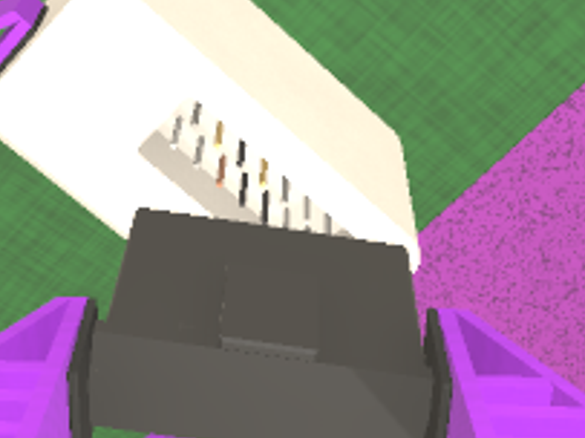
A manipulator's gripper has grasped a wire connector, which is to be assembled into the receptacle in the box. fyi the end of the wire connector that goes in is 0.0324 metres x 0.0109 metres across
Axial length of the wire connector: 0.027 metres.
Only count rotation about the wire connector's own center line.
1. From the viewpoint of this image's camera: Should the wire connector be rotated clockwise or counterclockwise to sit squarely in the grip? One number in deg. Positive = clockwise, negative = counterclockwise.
-7
